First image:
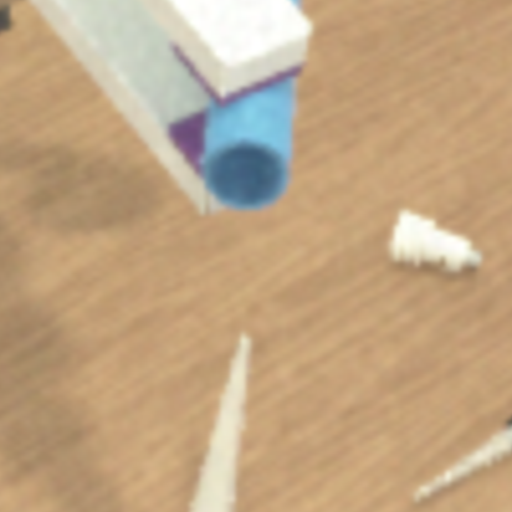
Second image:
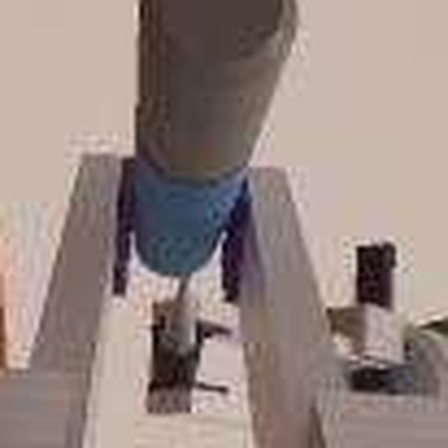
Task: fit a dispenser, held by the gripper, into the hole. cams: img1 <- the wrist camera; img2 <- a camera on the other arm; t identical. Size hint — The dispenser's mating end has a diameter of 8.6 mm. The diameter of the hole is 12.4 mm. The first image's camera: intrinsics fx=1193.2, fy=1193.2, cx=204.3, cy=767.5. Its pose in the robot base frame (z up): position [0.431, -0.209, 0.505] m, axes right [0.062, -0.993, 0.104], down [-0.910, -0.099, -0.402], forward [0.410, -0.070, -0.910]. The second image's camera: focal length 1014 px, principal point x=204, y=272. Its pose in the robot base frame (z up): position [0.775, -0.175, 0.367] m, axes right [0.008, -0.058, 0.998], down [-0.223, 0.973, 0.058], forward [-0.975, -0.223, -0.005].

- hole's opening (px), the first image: x=245, y=176
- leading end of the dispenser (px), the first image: x=246, y=339
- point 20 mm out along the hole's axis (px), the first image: x=238, y=268
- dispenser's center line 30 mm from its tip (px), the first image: x=215, y=497
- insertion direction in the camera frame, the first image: [0.07, -0.94, 0.35]
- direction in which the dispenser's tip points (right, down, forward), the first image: [0.17, -0.91, 0.37]
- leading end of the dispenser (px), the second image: x=186, y=275
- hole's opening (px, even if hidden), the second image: x=175, y=235
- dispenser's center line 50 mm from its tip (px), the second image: x=178, y=337
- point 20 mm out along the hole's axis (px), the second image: x=170, y=262
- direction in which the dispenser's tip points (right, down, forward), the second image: [0.06, -0.32, -0.95]
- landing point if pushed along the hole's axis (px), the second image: x=200, y=227
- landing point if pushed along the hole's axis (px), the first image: x=258, y=157
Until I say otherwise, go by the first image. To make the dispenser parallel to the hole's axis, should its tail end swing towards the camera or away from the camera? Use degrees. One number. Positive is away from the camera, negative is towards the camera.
2
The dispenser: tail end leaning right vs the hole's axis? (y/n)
no
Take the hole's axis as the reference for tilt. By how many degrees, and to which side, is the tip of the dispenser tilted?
6° to the right
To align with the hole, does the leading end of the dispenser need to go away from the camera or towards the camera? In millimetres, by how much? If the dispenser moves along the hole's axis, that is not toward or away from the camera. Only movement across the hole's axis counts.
away, 4.0 mm
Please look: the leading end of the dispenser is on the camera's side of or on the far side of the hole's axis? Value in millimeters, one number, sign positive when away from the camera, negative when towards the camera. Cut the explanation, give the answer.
-4.0
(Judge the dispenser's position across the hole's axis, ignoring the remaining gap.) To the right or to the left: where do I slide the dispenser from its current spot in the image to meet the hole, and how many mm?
To the left, 2.0 mm
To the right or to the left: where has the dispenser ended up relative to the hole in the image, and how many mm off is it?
To the right, 2.0 mm
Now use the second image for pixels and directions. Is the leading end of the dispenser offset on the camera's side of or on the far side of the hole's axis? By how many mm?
far side, 2.3 mm
